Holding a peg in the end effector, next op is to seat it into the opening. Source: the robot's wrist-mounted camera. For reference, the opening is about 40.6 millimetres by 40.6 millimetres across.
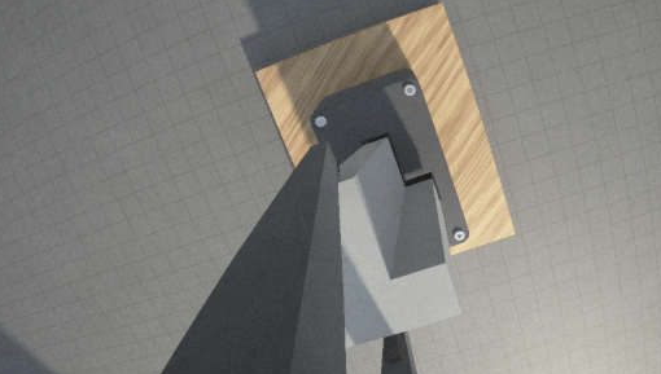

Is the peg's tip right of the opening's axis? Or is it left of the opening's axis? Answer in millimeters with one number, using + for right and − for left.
0.2
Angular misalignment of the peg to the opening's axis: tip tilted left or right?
right
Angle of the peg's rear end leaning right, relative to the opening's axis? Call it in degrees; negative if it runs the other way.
-3
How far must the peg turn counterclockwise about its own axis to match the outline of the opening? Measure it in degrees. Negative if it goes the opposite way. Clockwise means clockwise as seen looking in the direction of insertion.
0
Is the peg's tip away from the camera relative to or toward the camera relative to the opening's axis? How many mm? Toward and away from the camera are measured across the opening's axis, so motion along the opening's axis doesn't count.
toward, 0.1 mm
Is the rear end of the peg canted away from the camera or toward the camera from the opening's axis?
toward
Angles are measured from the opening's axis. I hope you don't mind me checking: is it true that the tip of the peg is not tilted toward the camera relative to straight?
Yes
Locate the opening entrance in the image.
[388, 175]
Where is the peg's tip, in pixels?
[389, 179]
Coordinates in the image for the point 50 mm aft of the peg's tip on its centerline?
[382, 197]
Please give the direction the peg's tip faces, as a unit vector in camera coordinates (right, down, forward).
[0.12, -0.19, 0.98]
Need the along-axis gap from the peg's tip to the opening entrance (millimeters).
7.3 mm
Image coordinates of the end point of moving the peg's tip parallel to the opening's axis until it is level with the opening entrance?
[389, 175]
